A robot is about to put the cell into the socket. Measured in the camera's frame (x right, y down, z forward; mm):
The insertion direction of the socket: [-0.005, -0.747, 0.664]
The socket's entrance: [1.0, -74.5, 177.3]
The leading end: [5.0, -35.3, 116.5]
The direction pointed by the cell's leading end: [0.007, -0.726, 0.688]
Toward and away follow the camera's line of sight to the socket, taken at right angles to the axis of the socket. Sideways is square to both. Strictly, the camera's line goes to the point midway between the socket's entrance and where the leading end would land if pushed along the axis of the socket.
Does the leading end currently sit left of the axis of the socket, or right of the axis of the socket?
Right

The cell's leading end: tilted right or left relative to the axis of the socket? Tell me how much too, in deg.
1° right

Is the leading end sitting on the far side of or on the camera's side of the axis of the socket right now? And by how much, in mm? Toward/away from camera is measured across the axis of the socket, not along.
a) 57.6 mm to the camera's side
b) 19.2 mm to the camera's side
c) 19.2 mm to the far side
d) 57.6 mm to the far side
b

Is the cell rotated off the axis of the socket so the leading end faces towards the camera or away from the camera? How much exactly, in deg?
2° away
